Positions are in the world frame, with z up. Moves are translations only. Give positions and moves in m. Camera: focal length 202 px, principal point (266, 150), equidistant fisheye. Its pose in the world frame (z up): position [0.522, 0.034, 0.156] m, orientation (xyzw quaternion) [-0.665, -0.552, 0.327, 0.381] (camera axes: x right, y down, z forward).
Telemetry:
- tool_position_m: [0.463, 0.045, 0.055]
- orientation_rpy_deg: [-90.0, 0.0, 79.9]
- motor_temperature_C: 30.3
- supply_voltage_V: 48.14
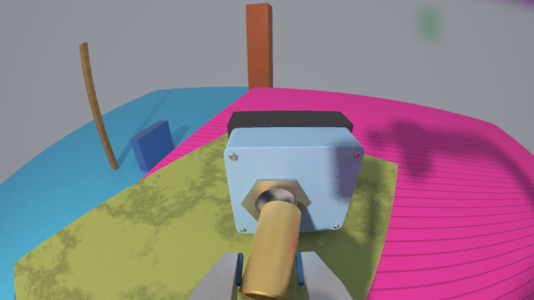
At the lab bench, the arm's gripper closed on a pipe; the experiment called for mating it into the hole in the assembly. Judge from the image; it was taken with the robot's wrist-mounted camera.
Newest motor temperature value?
30.3 C
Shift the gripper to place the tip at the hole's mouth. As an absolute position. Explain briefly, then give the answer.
Now at [0.463, 0.045, 0.055]
Move by [-0.007, -0.002, 0.001]
x: 0.463 - 0.007 = 0.456
y: 0.045 - 0.002 = 0.043
z: 0.055 + 0.001 = 0.056
=> [0.456, 0.043, 0.056]
